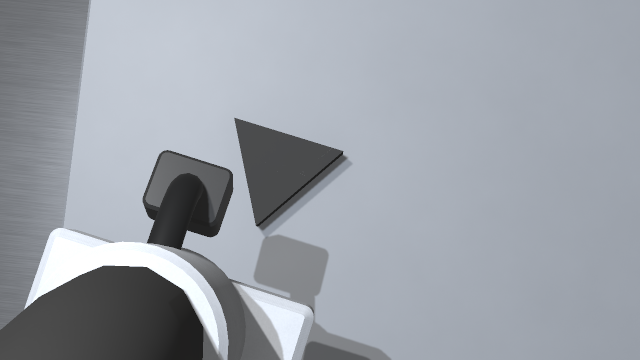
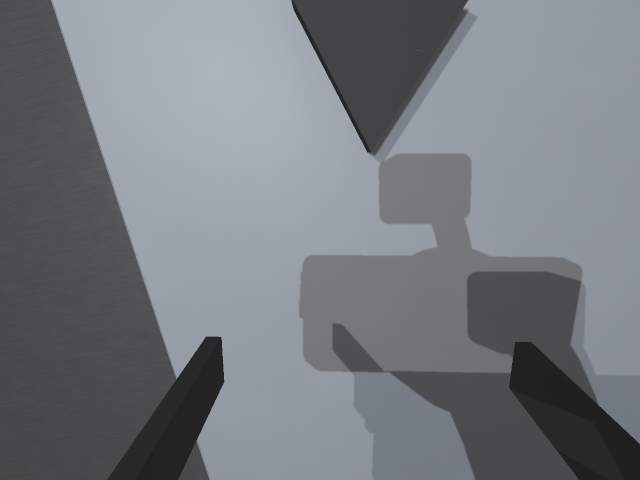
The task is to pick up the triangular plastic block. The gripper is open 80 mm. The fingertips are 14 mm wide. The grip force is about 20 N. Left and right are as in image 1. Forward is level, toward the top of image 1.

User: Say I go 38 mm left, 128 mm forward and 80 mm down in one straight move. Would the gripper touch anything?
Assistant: No.
